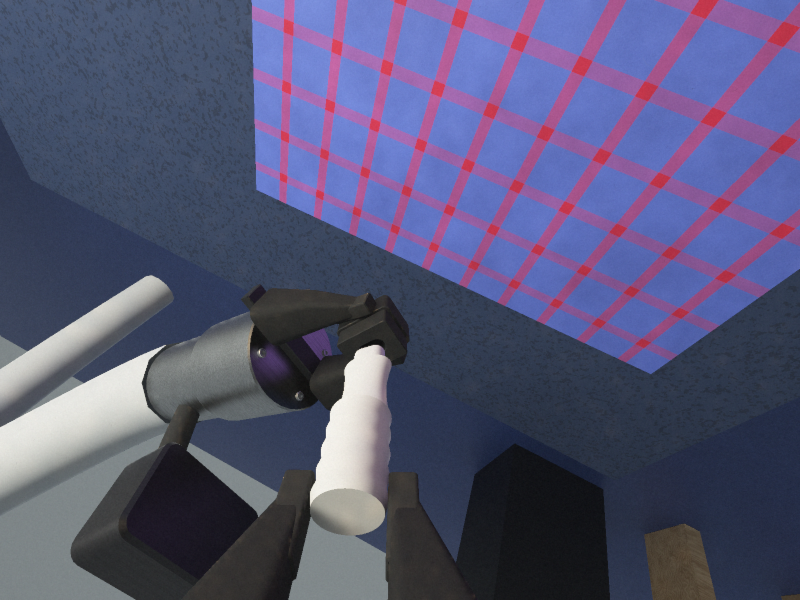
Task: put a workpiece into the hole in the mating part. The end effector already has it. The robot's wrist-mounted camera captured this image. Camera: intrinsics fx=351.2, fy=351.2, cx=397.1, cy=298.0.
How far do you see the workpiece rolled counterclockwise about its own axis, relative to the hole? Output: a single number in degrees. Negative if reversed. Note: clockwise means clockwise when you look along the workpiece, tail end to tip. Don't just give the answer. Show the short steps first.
Across its tip, its midline runs from (356, 357) to (383, 349)
Matched to the hole, that would run from (357, 359) to (382, 347)
So it's rolled about 11° clockwise
=> -11
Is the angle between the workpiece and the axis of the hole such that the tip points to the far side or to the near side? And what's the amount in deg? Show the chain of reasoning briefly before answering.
If it were straight, the workpiece would be seen about 36° from end-on
It's seen about 35° from end-on
Its tail end leans 36 - 35 = 1° to the near side, so its tip points to the far side
=> 1 deg to the far side
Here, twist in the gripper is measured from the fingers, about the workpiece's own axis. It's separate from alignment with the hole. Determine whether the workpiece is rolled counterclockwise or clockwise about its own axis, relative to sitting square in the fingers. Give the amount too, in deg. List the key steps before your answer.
Across its tip, its midline runs from (356, 357) to (383, 349)
Square in the fingers, that would run from (355, 353) to (384, 353)
So it's rolled about 21° counterclockwise
=> 21 deg counterclockwise
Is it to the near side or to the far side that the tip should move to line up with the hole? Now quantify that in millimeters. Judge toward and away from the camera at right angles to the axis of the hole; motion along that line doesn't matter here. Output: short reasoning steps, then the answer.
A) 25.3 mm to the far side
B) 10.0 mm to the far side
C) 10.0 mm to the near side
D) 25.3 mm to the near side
Tip at (370, 353), hole at (372, 349)
Gap along the axis ≈ 17.4 mm
Pushed straight in, it lands at (372, 331)
Its miss has a component of 17.8 px to the near side
Scale that way ≈ 1.78 px/mm
Offset = 17.8 / 1.78 = 10.0 mm
=> B
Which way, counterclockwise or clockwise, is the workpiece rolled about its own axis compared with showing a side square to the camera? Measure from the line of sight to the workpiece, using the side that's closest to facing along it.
counterclockwise
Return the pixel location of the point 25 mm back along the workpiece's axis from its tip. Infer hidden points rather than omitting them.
(364, 394)
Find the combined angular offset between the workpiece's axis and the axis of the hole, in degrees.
1
